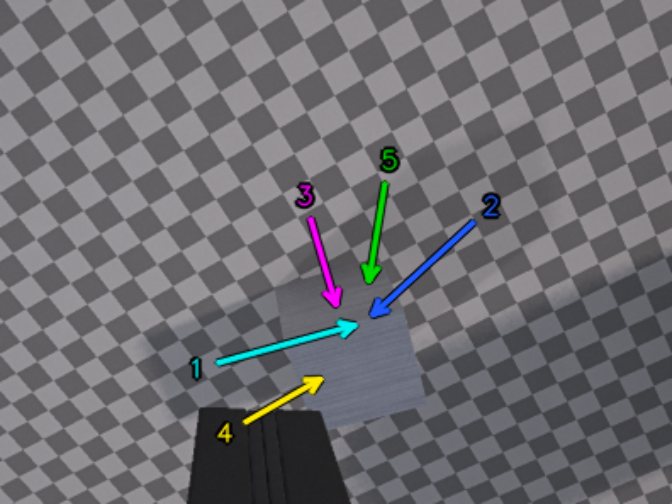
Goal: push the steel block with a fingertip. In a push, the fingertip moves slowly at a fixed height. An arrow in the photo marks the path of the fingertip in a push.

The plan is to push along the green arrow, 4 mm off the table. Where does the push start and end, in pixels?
From (384, 183) to (369, 280)

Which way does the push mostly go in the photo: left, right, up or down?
down

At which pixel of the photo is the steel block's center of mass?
(347, 343)

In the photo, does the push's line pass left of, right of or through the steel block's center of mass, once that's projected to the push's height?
Right of it

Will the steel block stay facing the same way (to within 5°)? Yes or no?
No
